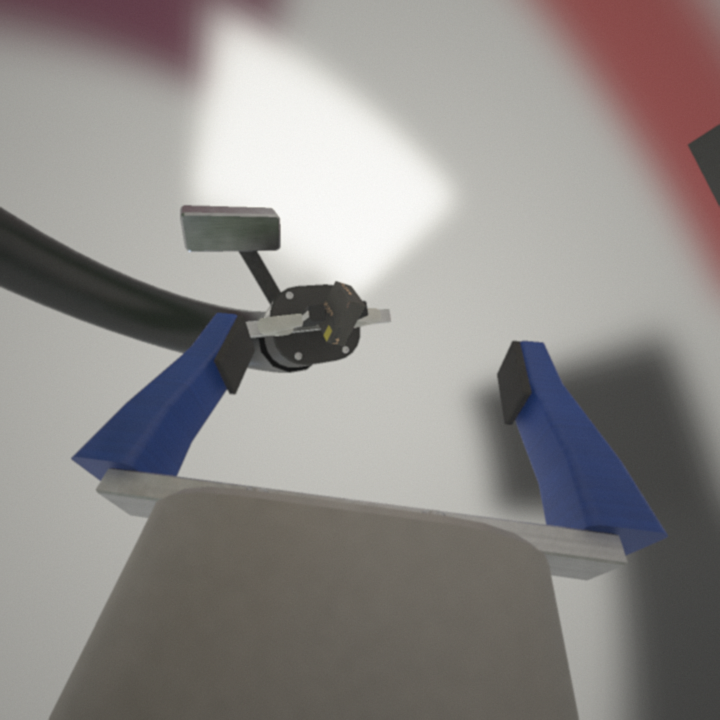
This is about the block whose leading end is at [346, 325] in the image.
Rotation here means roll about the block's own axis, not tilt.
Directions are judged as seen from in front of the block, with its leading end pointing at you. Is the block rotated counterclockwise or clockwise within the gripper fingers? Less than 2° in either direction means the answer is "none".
Clockwise
